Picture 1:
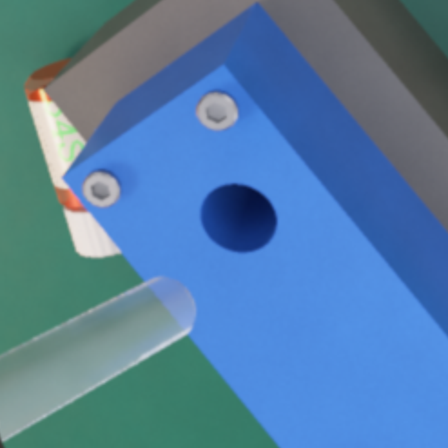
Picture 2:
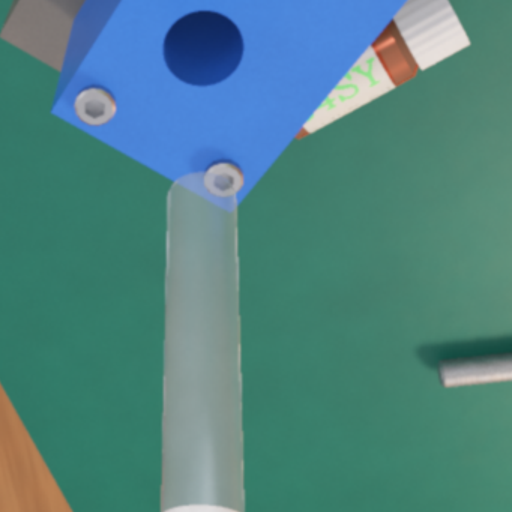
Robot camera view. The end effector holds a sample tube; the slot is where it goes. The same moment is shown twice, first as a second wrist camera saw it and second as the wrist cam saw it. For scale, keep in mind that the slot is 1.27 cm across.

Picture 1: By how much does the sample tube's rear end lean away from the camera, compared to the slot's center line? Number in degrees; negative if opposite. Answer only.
0
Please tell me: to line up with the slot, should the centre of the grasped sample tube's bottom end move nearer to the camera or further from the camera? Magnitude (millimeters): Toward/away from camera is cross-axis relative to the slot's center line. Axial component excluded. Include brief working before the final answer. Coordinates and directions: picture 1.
Picture 1: leading end at (171, 305), slot at (238, 218)
Picture 2: leading end at (201, 190), slot at (203, 49)
Let g be the gap along the axis, d the offset away from picture 1's camera, and s the offset to the right in picture 1
s ≈ -4.6 mm
In picture 1 it looks 15.0 mm out along the axis: 0.44 g + 0.9 d + 0.02 s = 15.0
In picture 2 it looks -0.8 mm across the axis (right is positive): 1.0 d + 0.06 s = -0.8
Solving: g = 35.4 mm, d = -0.5 mm
So: Further, 0.5 mm
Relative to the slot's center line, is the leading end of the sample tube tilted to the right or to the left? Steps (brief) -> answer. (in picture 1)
Leading end at (171, 305)
30 mm back along its center line: (40, 375)
If it were straight, that would be at (121, 425)
The difference has a component of 94.1 px to the left
At about 8.39 px/mm, that's 94.1 / 8.39 = 11.2 mm
Its rear end leans asin(11.2 / 30) = 22° that way, so its leading end points to the right
So: Right
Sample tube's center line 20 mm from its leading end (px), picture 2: (202, 324)
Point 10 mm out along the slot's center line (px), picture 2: (204, 76)
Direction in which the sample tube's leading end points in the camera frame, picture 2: [0.06, -0.85, 0.53]
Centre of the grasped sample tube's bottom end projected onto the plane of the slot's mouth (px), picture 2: (198, 76)
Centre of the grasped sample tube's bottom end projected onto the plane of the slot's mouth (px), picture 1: (212, 205)
